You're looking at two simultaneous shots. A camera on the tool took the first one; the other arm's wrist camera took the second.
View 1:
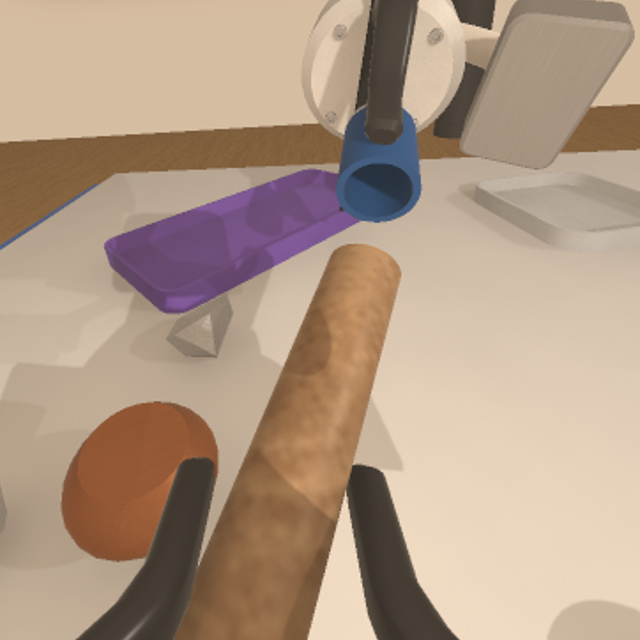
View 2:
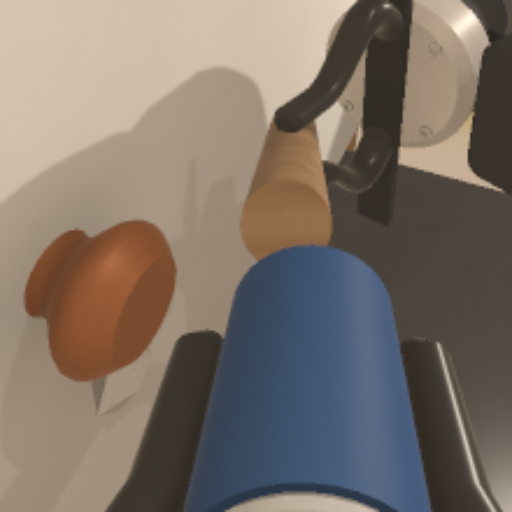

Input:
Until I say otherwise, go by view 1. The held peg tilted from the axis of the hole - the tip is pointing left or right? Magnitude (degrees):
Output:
right, 11°
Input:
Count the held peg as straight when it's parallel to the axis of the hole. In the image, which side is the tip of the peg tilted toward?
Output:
Right
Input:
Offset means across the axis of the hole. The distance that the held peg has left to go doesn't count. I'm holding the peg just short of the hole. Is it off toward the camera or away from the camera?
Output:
It's off away from the camera.
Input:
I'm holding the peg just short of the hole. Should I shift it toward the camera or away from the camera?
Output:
I should shift it toward the camera.
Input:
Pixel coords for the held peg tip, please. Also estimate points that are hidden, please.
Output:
[363, 269]
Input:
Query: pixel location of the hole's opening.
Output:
[377, 191]
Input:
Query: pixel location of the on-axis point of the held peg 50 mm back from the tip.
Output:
[289, 487]
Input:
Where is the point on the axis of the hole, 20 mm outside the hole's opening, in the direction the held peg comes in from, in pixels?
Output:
[375, 242]
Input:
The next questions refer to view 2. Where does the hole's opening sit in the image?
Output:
[311, 315]
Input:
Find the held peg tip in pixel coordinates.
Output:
[285, 225]
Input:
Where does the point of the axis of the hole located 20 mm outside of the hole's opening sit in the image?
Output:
[313, 231]
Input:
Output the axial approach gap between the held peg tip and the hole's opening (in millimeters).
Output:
24.5 mm
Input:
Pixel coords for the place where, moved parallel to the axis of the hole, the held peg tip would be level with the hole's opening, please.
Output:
[274, 325]
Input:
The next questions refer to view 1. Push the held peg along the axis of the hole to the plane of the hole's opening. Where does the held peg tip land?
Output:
[367, 205]
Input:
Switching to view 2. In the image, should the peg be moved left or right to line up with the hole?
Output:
Right
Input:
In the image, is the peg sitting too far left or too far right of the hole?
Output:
Left
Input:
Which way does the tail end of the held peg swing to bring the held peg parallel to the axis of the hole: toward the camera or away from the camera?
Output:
toward
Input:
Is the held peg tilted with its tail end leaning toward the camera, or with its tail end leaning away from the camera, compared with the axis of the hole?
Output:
away
